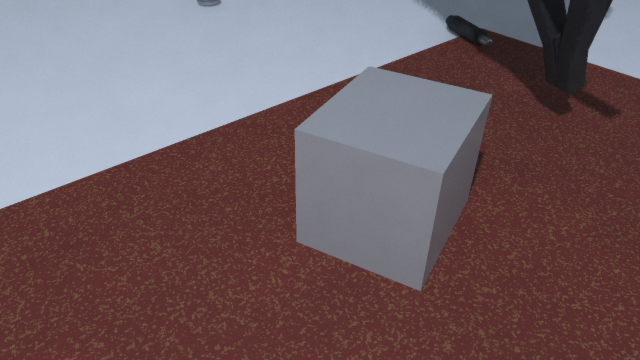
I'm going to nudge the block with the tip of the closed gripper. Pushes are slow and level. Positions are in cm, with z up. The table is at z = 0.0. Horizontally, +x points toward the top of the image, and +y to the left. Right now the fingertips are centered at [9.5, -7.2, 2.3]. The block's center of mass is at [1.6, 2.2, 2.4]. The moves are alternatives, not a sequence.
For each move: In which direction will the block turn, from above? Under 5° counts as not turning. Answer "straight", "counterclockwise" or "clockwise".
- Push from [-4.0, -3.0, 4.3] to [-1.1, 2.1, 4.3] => clockwise
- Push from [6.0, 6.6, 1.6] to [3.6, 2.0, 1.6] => clockwise
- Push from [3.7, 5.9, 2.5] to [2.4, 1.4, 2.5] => clockwise
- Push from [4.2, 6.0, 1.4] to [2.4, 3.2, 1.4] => straight
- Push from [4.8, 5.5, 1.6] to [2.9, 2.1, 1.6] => clockwise
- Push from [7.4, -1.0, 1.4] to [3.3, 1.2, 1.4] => straight
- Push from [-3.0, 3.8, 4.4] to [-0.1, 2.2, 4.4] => counterclockwise
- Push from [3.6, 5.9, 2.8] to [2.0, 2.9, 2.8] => straight
